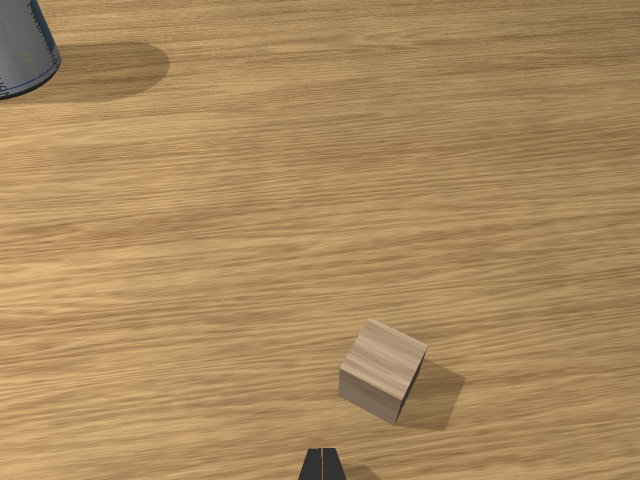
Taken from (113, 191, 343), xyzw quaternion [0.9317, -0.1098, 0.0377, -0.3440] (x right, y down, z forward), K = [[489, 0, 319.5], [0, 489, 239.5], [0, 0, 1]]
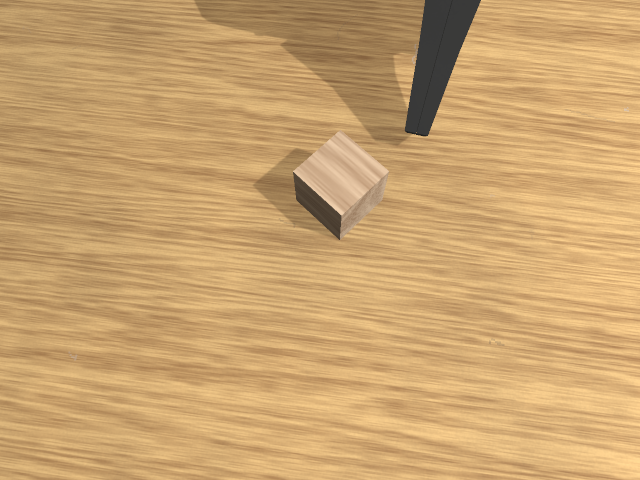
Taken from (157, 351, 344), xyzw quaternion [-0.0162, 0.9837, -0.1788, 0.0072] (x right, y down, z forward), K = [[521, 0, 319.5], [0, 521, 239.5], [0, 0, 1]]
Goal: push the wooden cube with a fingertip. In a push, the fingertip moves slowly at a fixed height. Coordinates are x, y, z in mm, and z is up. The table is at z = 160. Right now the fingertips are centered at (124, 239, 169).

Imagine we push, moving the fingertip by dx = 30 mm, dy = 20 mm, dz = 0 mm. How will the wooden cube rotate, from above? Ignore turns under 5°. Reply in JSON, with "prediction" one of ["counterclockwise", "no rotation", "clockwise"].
{"prediction": "counterclockwise"}

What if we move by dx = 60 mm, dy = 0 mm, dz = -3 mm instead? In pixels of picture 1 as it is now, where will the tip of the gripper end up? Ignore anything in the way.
(486, 425)

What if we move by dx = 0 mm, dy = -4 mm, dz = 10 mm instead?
(324, 466)
